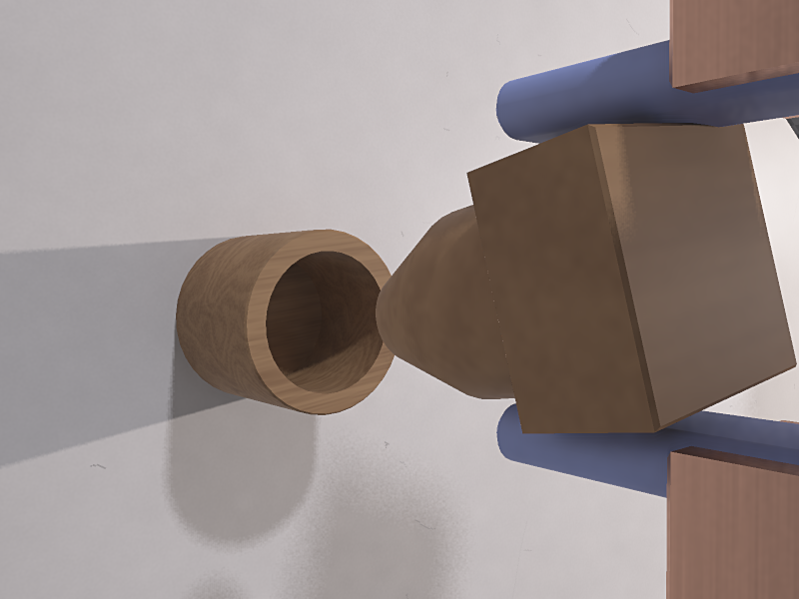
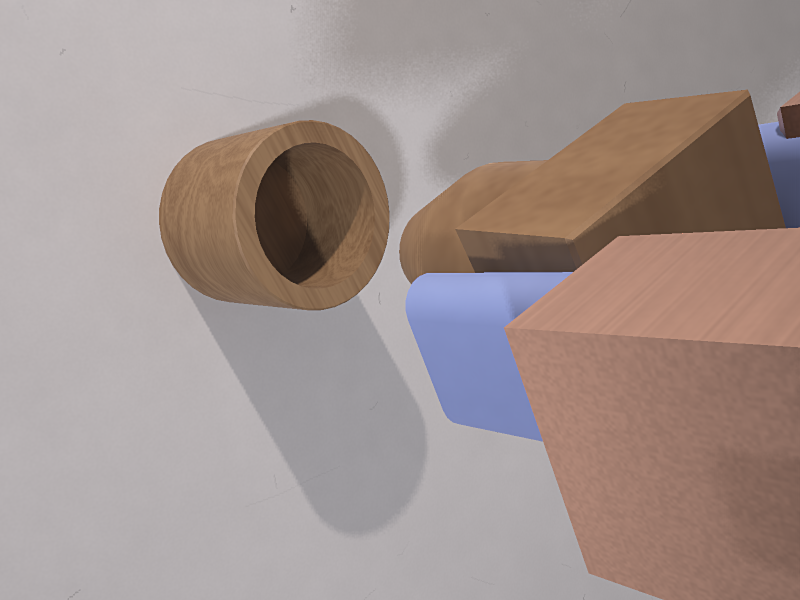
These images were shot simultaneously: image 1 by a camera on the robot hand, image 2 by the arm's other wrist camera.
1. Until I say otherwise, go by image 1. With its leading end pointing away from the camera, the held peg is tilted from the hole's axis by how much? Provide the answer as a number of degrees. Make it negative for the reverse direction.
1
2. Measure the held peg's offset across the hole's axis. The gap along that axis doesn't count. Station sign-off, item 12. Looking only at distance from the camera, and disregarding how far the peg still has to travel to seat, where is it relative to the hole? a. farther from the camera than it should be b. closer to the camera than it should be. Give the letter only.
b
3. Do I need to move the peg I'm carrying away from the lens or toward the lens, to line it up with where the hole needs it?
I need to move it away from the lens.
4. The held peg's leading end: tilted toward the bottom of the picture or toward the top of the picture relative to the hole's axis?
Down
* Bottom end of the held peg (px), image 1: (412,317)
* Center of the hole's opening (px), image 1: (329,322)
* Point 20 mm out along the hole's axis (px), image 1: (386,327)
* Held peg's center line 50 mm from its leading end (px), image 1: (669,265)
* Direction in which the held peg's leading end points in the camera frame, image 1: [-0.61, 0.14, 0.78]
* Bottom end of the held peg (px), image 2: (436,249)
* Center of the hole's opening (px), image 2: (318,216)
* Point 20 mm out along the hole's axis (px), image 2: (378,212)
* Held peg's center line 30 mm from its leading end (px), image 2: (556,264)
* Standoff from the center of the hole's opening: 35.9 mm
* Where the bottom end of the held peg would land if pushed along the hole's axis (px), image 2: (319,249)
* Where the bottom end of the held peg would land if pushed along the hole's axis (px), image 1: (303,310)
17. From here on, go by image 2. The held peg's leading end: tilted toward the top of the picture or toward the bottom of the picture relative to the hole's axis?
Up
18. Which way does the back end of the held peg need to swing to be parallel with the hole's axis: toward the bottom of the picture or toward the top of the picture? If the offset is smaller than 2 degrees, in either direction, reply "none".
Up
